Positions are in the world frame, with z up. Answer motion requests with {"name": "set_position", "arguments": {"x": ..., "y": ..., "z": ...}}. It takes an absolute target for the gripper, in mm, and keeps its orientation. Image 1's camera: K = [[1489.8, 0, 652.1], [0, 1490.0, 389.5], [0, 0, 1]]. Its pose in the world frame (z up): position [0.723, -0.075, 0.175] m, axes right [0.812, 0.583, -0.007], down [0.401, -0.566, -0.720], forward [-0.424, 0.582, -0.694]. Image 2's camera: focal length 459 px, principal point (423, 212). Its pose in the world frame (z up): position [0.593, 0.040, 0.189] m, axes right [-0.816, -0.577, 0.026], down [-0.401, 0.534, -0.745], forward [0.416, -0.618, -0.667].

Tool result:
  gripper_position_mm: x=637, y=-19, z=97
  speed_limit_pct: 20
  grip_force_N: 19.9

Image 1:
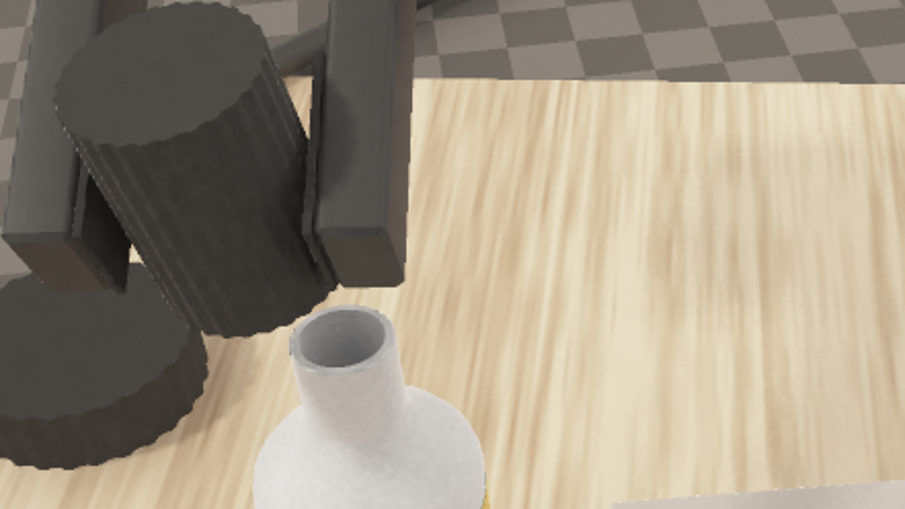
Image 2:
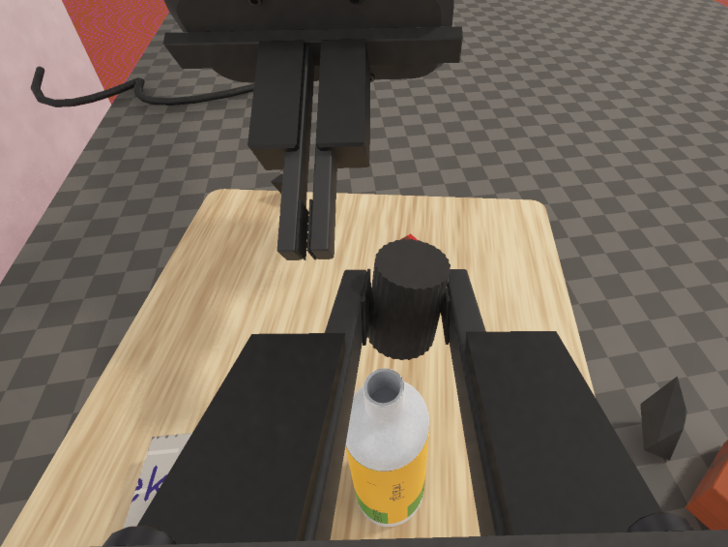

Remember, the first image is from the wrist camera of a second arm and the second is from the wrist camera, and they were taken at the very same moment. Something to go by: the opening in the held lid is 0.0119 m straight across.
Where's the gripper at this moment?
x=637, y=-19, z=97
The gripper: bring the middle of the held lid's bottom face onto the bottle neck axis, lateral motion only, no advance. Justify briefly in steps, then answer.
Now at x=637, y=-19, z=97
Move by x=0, y=8, z=0
x: 637 + 0 = 637
y: -19 + 8 = -11
z: 97 + 0 = 97
Final answer: {"name": "set_position", "arguments": {"x": 637, "y": -11, "z": 97}}
